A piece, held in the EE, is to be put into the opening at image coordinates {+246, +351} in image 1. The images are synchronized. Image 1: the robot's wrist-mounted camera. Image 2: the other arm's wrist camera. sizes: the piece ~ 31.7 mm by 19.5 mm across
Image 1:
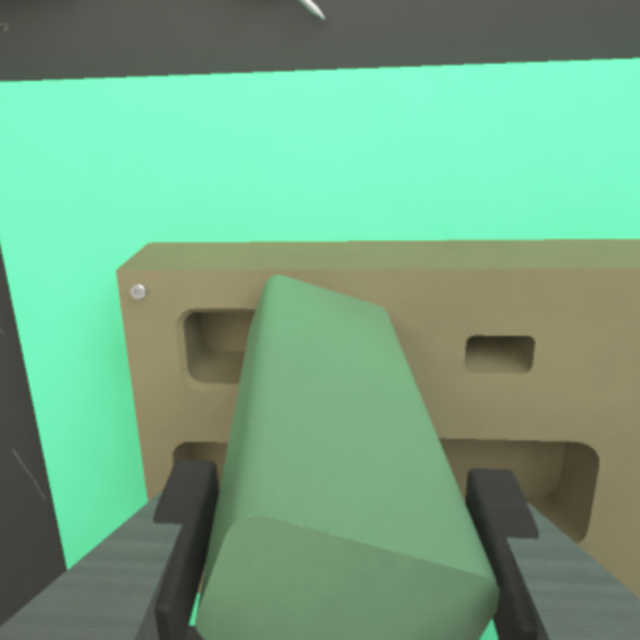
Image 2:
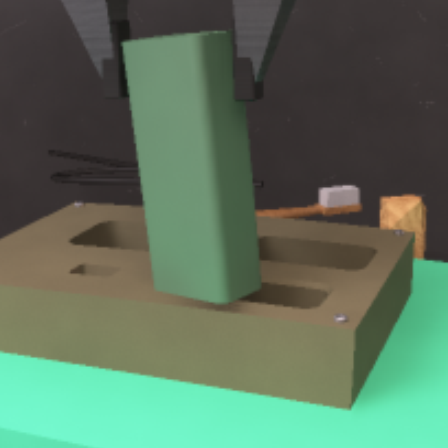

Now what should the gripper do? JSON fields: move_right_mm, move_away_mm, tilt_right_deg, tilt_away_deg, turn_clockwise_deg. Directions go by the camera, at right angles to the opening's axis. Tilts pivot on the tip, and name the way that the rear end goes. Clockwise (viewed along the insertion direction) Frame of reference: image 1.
{"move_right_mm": -16.2, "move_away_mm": 12.1, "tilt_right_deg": -4, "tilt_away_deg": 1, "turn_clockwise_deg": -20}
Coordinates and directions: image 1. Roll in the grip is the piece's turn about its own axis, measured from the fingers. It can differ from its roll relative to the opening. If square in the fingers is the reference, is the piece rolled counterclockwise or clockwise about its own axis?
Clockwise
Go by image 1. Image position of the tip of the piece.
[318, 325]
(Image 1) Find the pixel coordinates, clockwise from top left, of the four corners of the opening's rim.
[180, 314], [309, 314], [311, 388], [187, 386]
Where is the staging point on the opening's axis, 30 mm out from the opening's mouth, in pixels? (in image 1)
[223, 419]
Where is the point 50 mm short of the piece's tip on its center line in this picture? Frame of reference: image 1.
[330, 455]
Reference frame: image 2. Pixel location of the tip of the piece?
[207, 287]
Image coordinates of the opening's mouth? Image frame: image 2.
[272, 290]
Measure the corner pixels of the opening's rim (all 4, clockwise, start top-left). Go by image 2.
[210, 294], [234, 274], [331, 286], [313, 308]
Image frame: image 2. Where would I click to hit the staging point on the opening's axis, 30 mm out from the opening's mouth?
[271, 196]
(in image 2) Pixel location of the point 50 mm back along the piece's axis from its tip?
[189, 127]
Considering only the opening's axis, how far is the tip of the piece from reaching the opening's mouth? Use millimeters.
1.4 mm
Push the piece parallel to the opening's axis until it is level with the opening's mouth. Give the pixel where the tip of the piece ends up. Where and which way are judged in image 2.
[207, 291]
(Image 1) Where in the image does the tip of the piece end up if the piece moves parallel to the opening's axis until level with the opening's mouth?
[318, 323]
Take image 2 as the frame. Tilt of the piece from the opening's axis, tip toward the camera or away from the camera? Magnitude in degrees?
Toward, 1°
